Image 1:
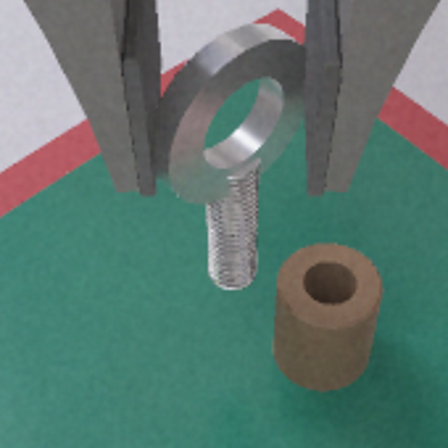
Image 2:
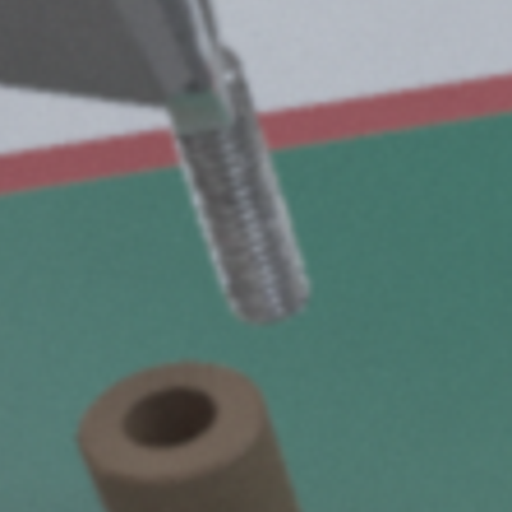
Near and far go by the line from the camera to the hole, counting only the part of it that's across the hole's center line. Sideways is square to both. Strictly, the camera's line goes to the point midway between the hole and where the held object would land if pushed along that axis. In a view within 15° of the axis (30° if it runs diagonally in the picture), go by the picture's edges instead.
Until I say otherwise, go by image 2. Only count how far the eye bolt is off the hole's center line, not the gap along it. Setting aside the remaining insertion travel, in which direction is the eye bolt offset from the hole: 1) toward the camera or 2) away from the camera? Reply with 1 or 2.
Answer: 2

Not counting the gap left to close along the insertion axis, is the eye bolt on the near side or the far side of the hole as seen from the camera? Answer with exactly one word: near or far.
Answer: far

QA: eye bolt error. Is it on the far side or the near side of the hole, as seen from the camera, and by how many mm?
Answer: Far side, 7.8 mm

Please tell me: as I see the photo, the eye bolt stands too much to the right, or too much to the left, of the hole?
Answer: Too much to the right

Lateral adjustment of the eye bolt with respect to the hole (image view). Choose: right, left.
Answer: Left

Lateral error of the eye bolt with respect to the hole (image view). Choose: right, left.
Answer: Right
